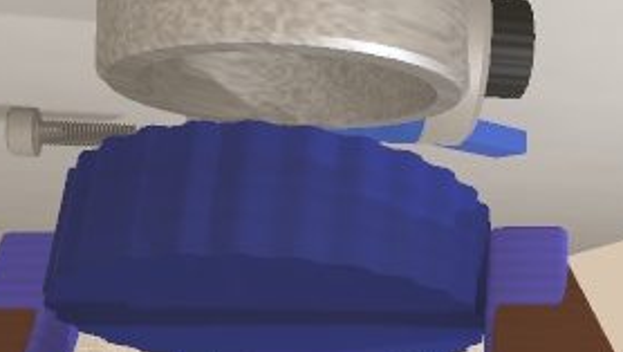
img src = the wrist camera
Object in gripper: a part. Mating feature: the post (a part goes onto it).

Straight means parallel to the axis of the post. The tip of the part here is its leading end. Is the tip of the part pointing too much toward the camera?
No

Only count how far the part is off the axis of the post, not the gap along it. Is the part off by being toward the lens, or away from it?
Away from the lens, 2.1 mm.

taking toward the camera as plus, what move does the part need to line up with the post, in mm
+2.1 mm

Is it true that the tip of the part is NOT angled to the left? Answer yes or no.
yes

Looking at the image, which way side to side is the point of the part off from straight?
Right
